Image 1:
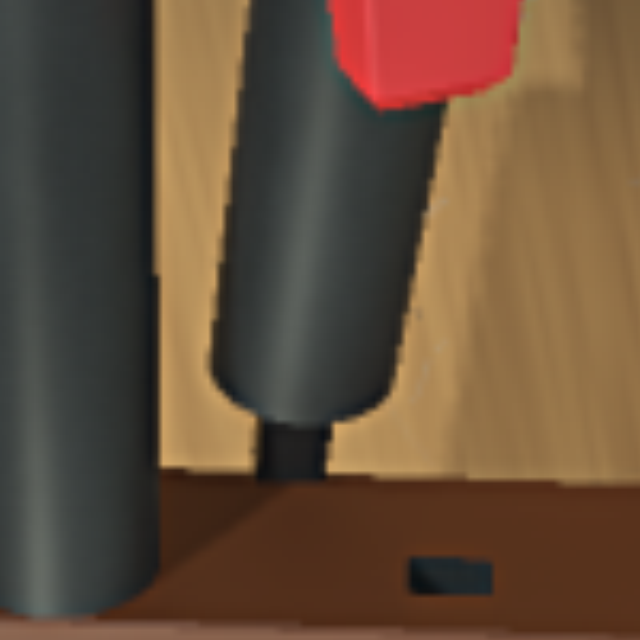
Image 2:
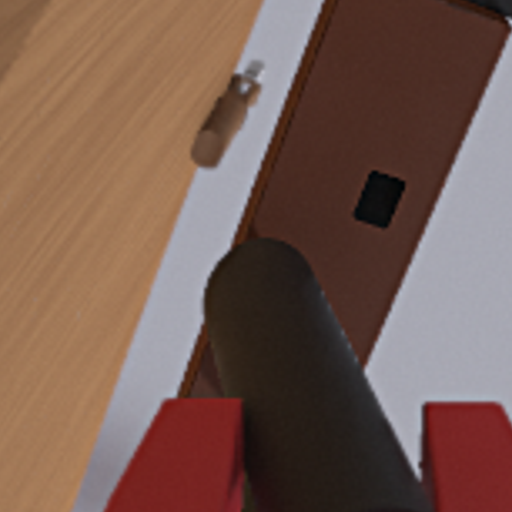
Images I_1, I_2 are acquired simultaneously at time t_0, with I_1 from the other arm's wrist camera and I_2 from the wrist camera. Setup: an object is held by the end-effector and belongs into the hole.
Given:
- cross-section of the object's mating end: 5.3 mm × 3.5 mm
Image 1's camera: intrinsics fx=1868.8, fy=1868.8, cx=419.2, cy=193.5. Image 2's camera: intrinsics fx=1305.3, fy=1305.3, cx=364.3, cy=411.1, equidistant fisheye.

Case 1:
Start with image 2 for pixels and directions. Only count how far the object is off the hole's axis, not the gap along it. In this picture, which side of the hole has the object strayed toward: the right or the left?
It has strayed toward the left.
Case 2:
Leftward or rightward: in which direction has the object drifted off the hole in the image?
Leftward
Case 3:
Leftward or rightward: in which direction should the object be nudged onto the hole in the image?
Rightward
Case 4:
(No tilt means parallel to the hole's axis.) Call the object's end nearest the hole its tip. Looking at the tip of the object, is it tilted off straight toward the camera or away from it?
Away
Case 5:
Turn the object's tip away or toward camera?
toward
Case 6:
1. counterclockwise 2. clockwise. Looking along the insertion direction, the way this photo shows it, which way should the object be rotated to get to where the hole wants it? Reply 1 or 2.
2
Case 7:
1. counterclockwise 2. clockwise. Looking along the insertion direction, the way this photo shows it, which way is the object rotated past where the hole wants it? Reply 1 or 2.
1
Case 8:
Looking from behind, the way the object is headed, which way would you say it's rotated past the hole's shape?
Counterclockwise.
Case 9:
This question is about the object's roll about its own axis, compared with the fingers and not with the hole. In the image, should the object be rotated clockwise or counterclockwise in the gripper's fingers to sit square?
counterclockwise
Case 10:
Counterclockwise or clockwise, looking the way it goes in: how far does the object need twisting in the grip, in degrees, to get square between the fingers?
counterclockwise, 11 degrees
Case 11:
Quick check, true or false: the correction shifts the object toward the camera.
True
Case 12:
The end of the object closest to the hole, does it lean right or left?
It leans left.
